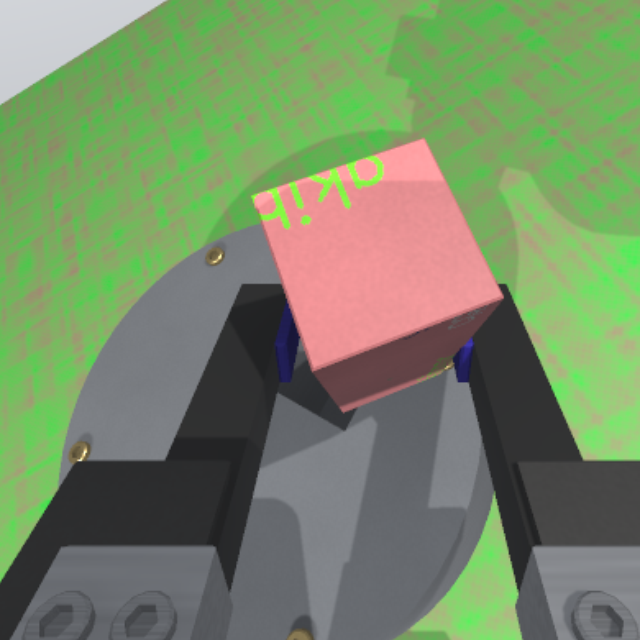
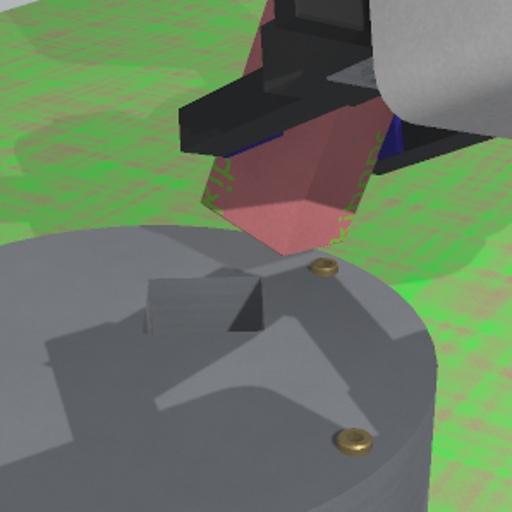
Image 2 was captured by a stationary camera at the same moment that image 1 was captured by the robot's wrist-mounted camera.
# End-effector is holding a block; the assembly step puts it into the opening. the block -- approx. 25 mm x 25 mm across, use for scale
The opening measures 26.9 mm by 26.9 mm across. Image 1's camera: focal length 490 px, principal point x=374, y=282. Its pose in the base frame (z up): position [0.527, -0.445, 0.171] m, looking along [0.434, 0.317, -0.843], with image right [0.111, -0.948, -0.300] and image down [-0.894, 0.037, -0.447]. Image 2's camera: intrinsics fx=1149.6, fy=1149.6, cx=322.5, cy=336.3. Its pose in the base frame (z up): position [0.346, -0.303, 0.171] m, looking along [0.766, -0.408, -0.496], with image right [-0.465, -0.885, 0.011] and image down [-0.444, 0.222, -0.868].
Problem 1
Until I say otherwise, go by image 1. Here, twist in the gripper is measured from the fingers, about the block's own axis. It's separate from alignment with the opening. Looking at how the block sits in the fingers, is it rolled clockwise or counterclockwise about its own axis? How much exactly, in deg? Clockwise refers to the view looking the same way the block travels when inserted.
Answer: Counterclockwise, 21°
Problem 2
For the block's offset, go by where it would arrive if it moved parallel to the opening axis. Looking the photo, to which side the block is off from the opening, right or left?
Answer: Right
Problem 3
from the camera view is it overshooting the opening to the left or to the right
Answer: to the right
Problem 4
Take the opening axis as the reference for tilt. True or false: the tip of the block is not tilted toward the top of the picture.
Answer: False
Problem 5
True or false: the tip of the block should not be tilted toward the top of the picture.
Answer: True
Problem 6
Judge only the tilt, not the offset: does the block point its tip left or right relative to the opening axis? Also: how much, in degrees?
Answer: Left, 17°
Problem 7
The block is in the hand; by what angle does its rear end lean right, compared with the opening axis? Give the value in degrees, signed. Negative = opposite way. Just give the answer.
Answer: 17
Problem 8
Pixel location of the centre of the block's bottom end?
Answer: x=373, y=345
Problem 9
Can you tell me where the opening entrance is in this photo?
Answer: x=330, y=366
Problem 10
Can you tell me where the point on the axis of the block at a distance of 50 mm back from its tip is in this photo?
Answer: x=373, y=275
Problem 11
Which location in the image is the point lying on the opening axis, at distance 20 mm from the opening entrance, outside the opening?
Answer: x=300, y=342
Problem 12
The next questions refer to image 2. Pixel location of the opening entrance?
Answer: x=204, y=303
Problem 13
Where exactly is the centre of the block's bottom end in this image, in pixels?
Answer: x=273, y=223
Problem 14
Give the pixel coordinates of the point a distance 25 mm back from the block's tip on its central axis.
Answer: x=309, y=123
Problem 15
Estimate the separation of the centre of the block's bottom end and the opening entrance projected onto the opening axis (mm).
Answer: 16.4 mm
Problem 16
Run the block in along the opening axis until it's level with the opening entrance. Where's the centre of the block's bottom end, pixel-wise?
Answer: x=274, y=286
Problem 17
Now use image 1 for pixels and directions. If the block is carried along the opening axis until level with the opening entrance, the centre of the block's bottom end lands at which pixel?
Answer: x=391, y=365
